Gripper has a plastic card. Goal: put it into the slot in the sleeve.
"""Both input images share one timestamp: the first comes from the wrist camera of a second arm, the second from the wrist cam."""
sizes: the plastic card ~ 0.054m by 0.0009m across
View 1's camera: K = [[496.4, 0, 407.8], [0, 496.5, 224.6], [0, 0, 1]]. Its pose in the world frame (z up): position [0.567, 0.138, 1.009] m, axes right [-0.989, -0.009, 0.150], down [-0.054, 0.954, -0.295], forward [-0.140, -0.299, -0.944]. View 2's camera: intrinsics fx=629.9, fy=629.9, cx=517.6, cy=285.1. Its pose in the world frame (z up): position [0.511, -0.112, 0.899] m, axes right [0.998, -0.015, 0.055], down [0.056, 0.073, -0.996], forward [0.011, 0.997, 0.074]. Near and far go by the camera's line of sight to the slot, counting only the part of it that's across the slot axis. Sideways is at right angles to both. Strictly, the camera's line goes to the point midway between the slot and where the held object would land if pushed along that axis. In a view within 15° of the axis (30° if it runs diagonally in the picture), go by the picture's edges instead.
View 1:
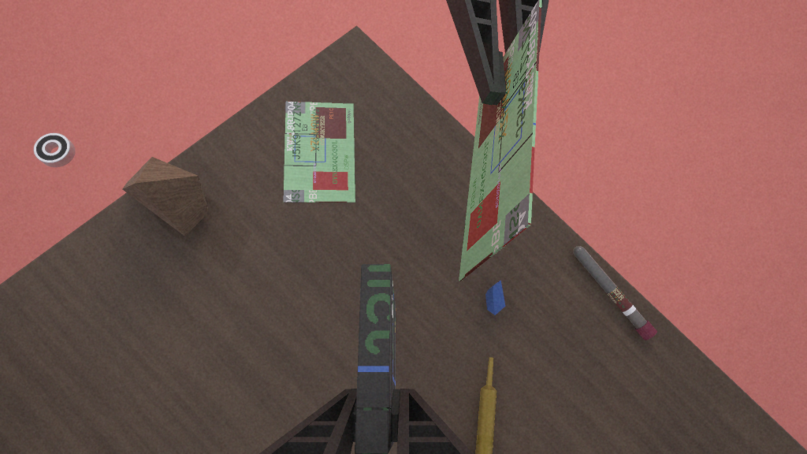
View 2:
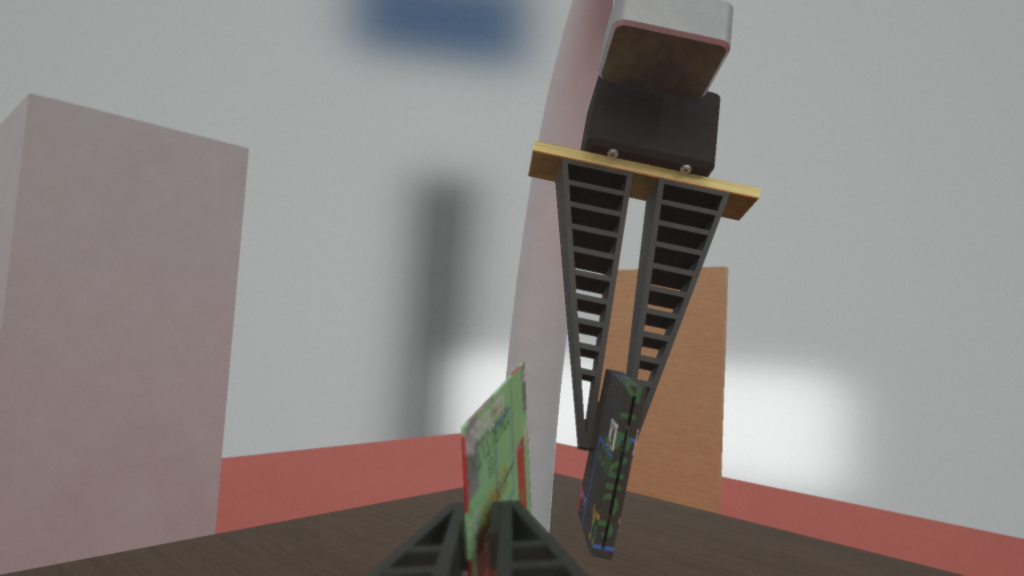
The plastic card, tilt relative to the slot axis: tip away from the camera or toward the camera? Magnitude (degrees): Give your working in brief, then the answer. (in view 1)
Tip at (489, 257)
50 mm back along its center line: (500, 128)
If it were straight, that would be at (480, 121)
The difference has a component of 6.2 px away from the camera
At about 1.57 px/mm, that's 6.2 / 1.57 = 3.9 mm
Its rear end leans asin(3.9 / 50) = 4° that way, so its tip points toward the camera
Answer: 4° toward
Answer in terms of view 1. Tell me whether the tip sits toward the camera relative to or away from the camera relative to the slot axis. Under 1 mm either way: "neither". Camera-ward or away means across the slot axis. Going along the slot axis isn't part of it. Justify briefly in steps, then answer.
View 1: tip at (489, 257), slot at (381, 290)
View 2: tip at (527, 442), slot at (618, 472)
Let g be the gap along the axis, d the offset away from view 1's camera, and s the offset to the right in view 1
s ≈ 34.3 mm
In view 1 it looks 10.8 mm out along the axis: 0.97 g - 0.23 d + 0.03 s = 10.8
In view 2 it looks -22.9 mm out along the axis: 0.32 g + 0.66 d - 0.68 s = -22.9
Solving: g = 9.2 mm, d = -3.8 mm
Answer: toward
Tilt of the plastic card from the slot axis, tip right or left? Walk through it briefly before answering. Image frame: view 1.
Tip at (489, 257)
50 mm back along its center line: (500, 128)
If it were straight, that would be at (480, 121)
The difference has a component of 20.4 px right
At about 2.85 px/mm, that's 20.4 / 2.85 = 7.2 mm
Its rear end leans asin(7.2 / 50) = 8° that way, so its tip points left
Answer: left
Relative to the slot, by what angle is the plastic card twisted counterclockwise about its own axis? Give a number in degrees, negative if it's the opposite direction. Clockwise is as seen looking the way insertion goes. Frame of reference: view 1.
14
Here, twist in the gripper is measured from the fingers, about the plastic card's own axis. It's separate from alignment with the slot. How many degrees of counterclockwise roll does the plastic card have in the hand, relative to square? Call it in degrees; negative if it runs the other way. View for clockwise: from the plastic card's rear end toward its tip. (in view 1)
0
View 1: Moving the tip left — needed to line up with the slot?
yes
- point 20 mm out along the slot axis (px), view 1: (382, 231)
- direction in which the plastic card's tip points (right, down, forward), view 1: [-0.15, 0.90, -0.42]
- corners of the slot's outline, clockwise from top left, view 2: (632, 398), (635, 399), (605, 546), (601, 545)
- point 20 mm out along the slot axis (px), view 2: (629, 490)
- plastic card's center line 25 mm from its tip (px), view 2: (515, 466)
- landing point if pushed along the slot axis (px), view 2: (526, 436)
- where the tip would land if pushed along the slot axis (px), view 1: (491, 286)
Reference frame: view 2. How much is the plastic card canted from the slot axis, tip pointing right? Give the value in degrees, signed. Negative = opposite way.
9
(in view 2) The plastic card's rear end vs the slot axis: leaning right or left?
left
